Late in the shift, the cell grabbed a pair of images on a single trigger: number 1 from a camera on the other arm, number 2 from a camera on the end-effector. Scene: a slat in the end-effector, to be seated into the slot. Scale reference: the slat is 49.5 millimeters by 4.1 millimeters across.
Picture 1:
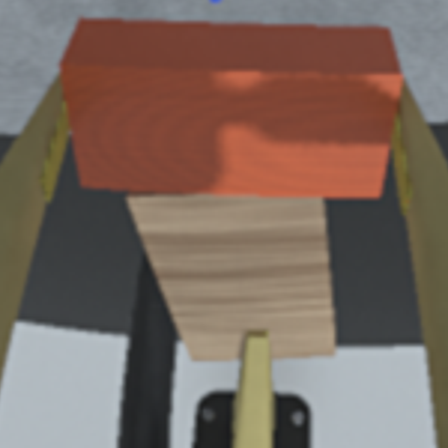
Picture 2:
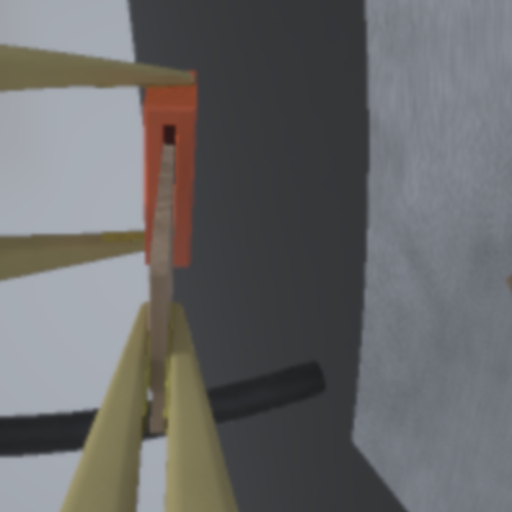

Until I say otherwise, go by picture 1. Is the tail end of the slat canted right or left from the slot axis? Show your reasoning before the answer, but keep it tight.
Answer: Tip at [222, 188]
50 mm back along its center line: [248, 298]
If it were straight, that would be at [224, 298]
The difference has a component of 24.4 px right
At about 3.32 px/mm, that's 24.4 / 3.32 = 7.3 mm
Its tail end leans asin(7.3 / 50) = 8° that way, so its tip points left
Answer: Right

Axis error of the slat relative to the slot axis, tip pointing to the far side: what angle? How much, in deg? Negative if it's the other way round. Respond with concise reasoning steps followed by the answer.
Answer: Tip at [222, 188]
50 mm back along its center line: [248, 298]
If it were straight, that would be at [224, 298]
The difference has a component of 0.5 px to the near side
At about 2.65 px/mm, that's 0.5 / 2.65 = 0.2 mm
Its tail end leans asin(0.2 / 50) = 0° that way
Answer: 0

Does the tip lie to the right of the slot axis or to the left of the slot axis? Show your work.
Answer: Tip at [222, 188], slot at [244, 171]
Gap along the axis ≈ 6.6 mm
Pushed straight in, it lands at [222, 169]
Its miss has a component of 22.2 px left
Scale that way ≈ 4.1 px/mm
Offset = 22.2 / 4.1 = 5.4 mm
Answer: Left

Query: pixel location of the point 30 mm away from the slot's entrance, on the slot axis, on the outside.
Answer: [243, 247]

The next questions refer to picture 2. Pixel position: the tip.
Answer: [168, 209]

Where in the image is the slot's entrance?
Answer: [168, 186]

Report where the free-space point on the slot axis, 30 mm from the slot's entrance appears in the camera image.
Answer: [165, 234]

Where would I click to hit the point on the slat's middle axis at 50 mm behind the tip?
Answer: [163, 281]

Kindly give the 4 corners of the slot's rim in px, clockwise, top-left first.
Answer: [162, 125], [176, 125], [173, 241], [161, 241]

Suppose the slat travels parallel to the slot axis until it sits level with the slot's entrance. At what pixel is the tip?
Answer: [169, 199]

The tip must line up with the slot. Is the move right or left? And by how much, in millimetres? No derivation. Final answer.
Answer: Left, 0.5 mm

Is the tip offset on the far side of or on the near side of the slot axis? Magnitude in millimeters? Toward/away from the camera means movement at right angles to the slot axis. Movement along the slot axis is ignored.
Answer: Far side, 5.4 mm

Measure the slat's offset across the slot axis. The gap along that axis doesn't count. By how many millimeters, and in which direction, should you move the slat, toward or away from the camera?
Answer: 5.4 mm toward the camera
